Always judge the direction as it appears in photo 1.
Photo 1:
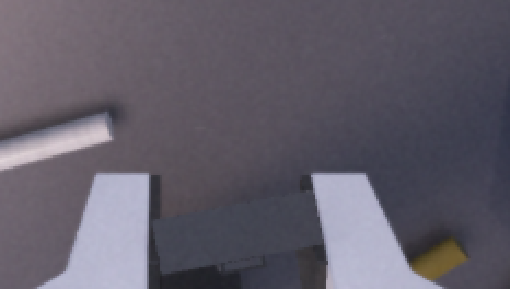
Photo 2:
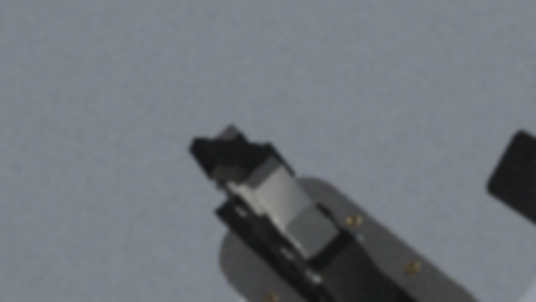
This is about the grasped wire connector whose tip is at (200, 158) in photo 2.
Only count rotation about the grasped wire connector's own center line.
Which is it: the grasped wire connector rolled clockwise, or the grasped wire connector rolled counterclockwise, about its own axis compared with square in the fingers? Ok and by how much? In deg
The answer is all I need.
Counterclockwise, 10°
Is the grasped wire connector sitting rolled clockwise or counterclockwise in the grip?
Counterclockwise
